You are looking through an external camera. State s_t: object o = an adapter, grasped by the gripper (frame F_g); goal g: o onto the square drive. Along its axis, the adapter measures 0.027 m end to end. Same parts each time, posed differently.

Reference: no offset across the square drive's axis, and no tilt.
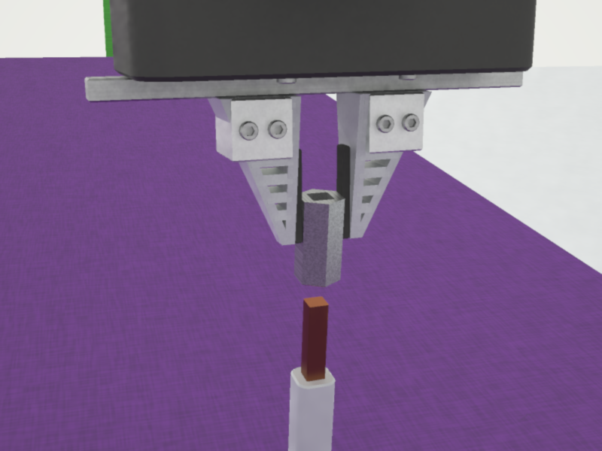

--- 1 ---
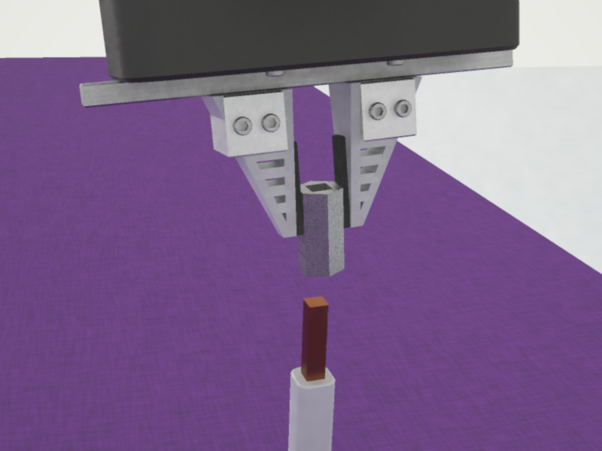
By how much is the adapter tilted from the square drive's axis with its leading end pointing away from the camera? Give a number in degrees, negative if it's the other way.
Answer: 0

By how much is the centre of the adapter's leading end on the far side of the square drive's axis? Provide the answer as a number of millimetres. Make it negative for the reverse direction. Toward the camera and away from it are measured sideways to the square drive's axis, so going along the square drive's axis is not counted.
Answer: 3

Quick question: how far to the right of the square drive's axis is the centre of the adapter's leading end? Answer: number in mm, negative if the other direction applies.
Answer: 1

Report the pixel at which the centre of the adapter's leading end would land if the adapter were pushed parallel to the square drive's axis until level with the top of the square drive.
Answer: (319, 297)

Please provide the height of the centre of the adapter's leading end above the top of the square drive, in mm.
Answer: 10

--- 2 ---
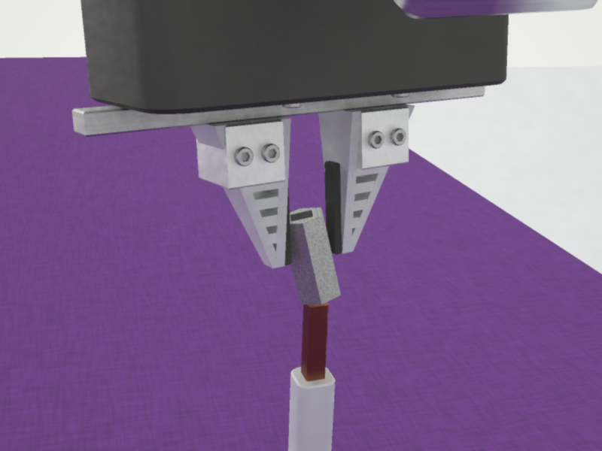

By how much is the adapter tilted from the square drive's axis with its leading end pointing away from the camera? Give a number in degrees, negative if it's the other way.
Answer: -1

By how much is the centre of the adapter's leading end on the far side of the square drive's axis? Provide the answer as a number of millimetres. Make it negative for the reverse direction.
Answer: -2

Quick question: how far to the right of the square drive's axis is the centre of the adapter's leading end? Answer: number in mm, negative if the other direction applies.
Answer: 1

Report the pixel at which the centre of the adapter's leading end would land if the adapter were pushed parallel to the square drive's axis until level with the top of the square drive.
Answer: (319, 305)

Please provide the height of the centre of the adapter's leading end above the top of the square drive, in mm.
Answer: 3

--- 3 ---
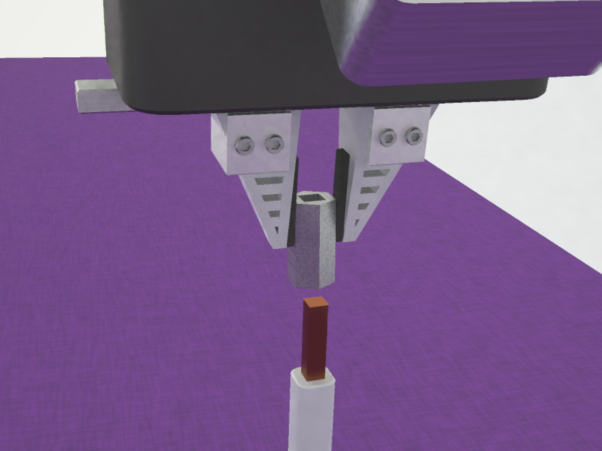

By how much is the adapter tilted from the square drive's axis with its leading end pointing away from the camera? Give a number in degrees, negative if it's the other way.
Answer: -1

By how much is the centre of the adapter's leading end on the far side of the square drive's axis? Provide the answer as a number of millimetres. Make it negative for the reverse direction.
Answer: -2

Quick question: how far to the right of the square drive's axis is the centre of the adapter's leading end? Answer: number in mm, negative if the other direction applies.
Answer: -2

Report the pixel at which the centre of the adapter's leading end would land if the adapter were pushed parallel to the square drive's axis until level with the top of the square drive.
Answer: (310, 305)

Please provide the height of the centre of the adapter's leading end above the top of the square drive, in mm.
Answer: 8

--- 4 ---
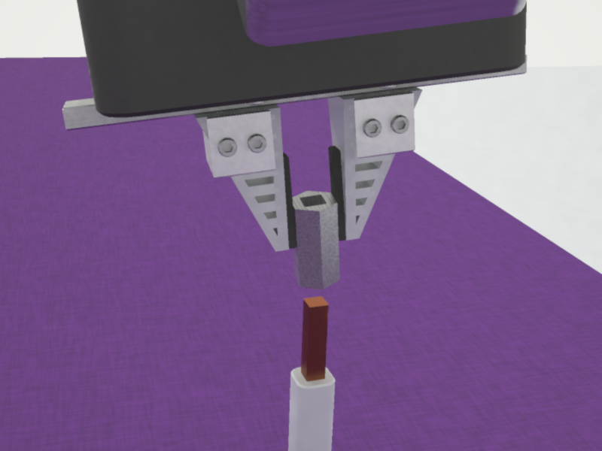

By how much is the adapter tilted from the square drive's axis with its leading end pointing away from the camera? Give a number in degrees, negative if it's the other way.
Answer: 7

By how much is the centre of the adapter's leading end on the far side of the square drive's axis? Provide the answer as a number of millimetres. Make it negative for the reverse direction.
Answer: 0

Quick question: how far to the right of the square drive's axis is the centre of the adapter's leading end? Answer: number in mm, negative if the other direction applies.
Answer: 0

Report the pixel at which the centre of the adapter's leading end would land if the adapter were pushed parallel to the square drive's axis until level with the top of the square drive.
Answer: (315, 301)

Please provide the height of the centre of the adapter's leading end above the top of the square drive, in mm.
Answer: 8

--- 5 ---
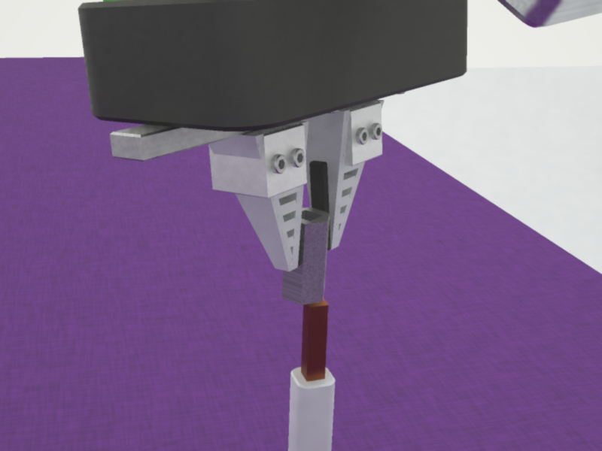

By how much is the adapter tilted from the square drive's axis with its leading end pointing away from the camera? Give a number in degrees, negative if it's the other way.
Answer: 1

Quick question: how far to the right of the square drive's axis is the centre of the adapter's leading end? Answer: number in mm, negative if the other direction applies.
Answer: -4

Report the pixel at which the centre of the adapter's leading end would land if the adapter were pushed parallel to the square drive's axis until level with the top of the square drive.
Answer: (303, 301)

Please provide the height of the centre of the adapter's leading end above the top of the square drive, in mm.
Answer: 2

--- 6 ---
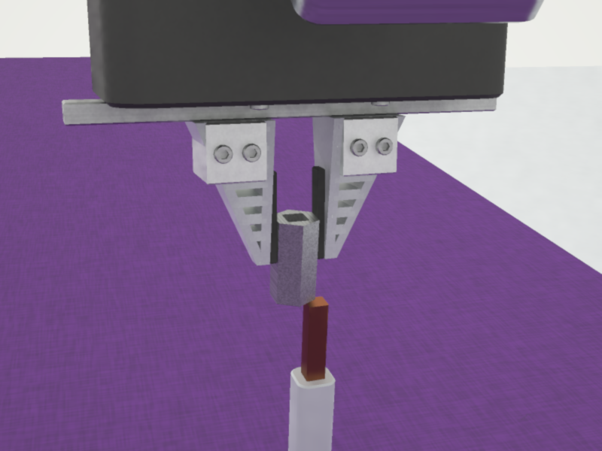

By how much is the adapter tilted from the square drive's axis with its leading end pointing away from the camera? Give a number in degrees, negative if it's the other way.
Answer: 0

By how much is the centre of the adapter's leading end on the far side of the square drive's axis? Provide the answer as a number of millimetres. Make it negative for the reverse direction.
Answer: 1

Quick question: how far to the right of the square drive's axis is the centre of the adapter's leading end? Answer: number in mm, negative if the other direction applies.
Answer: -7

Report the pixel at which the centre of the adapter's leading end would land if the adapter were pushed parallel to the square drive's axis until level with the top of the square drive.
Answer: (292, 299)

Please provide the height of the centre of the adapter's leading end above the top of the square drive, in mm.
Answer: 1

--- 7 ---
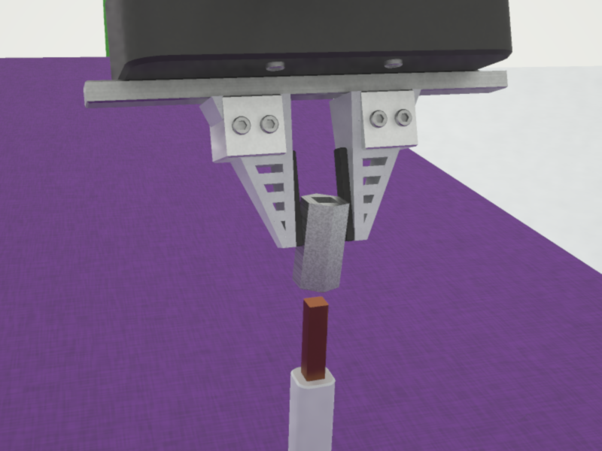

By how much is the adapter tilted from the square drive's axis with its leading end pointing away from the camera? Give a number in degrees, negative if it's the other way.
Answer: -5

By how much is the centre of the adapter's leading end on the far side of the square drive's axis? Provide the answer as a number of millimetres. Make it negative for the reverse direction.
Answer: -4

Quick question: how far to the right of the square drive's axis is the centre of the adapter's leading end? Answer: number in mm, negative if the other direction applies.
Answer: 0

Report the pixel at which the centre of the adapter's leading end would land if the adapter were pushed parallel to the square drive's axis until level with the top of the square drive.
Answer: (314, 307)

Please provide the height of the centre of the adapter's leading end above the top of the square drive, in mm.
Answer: 8
